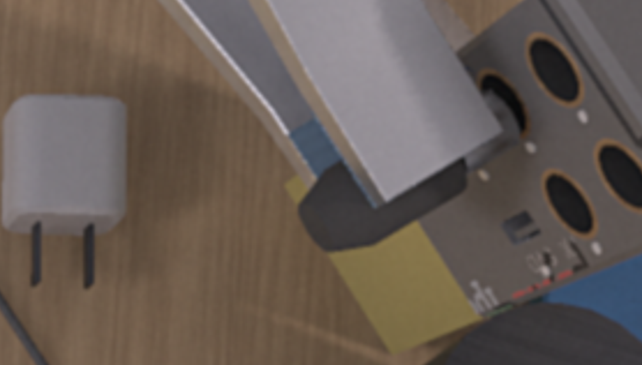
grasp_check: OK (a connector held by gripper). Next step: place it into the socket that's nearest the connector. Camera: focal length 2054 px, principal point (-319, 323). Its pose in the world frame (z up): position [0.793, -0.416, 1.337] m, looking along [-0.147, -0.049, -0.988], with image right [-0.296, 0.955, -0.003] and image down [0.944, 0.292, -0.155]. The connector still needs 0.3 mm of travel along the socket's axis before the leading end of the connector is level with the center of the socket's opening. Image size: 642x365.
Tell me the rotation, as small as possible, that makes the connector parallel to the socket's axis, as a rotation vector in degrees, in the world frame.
[-1, -2, -1]
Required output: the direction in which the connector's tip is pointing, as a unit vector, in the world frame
[-0.74, 0.67, 0.04]
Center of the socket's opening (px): (503, 103)
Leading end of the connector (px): (506, 113)
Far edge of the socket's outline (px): (489, 111)
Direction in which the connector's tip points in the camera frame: [0.86, -0.51, 0.04]
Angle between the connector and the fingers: 90 degrees
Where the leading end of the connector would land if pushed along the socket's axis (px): (507, 112)
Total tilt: 2 degrees
